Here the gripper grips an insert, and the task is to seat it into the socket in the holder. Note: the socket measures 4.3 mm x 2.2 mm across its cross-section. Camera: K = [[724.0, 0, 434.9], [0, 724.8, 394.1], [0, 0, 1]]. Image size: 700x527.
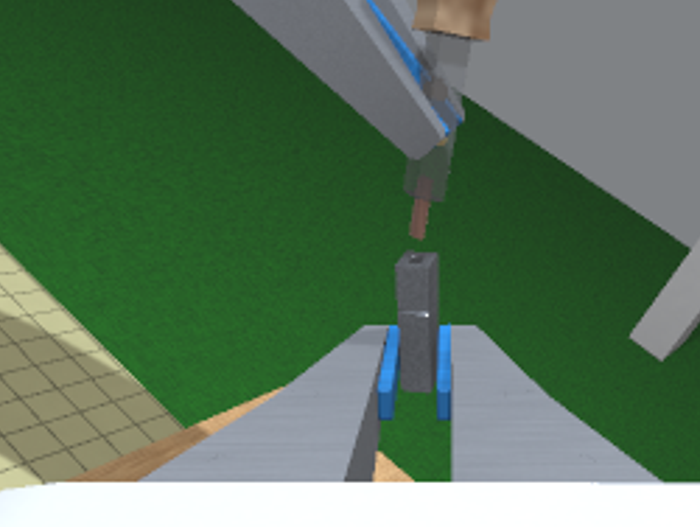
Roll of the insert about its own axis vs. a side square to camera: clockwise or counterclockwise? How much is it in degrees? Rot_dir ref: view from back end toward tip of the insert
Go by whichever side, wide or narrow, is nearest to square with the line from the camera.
Hard to tell from this view: probably between 0 deg and 56 deg counterclockwise. I'd look again from closer, or from another side.
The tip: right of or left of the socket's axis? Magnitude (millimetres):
0 mm
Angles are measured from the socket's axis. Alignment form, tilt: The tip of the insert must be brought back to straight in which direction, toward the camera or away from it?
The tip must be brought back 6° away from the camera.
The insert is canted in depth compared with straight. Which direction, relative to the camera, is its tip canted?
Toward the camera
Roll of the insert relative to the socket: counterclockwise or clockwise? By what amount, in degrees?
Unclear from this view: somewhere between 15 deg clockwise and 41 deg counterclockwise. A closer look or another angle would help.
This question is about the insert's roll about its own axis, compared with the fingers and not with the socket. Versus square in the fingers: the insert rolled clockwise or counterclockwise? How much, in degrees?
Unclear from this view: somewhere between 0 deg and 56 deg counterclockwise. I'd look again from closer, or from another side.
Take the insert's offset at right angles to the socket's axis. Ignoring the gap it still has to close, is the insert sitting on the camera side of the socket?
No
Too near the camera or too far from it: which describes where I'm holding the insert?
Too far from it.
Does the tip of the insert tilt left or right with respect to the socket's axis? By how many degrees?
11 deg left
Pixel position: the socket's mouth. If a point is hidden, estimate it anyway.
[416, 259]
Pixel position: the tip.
[416, 236]
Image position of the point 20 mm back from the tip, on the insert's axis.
[436, 112]
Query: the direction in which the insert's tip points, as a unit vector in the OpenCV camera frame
[-0.17, 0.90, 0.40]
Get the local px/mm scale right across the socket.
5.9
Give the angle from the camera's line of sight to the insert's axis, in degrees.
78
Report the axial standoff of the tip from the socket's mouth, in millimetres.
3
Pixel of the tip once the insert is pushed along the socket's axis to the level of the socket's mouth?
[417, 254]
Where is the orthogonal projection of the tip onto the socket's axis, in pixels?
[416, 241]
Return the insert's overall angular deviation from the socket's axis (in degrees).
13
